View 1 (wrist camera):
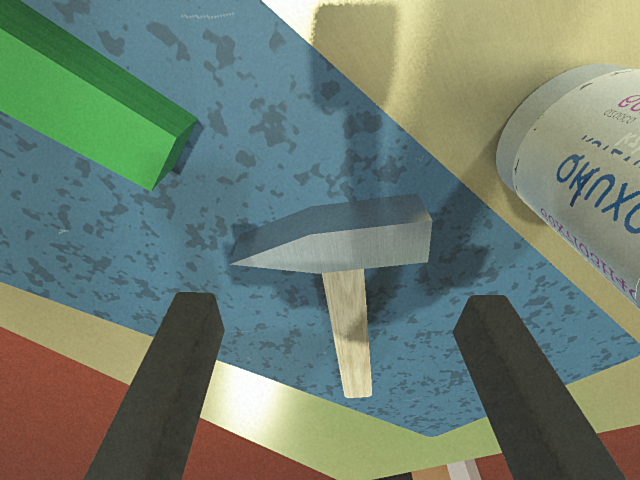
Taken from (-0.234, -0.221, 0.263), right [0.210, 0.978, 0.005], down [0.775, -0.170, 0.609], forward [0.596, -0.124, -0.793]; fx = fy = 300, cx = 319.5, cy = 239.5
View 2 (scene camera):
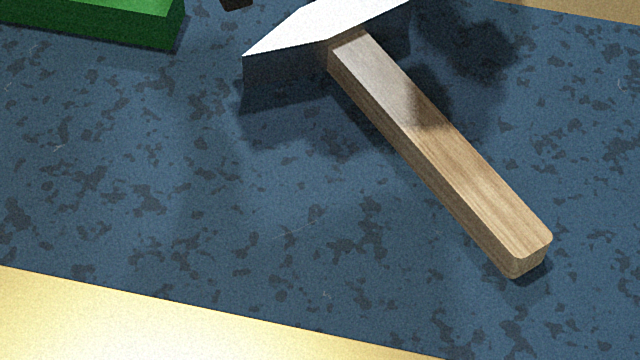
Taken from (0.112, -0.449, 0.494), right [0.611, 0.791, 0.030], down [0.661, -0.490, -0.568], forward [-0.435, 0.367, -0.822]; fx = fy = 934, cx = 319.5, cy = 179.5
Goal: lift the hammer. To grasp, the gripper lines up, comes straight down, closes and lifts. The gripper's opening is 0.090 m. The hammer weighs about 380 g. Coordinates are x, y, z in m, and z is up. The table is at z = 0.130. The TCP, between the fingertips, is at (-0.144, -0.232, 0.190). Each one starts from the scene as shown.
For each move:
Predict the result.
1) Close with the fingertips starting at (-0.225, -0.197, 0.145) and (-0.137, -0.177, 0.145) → A finger catches its edge, and pushes it aside.
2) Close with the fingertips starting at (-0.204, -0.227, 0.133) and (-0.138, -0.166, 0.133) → A finger catches its edge, and pushes it aside.
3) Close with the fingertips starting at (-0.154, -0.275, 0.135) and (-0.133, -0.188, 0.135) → A finger hits the hammer on the way in.
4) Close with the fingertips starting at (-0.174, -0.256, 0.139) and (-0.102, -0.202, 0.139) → It's held firmly, and lifts cleanly.
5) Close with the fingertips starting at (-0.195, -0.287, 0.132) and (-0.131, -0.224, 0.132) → A finger hits the bar on the way in.
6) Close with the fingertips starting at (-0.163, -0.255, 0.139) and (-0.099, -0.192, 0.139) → It's held firmly, and lifts cleanly.
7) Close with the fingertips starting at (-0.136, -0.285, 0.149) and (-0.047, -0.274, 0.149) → A finger hits the hammer on the way in.
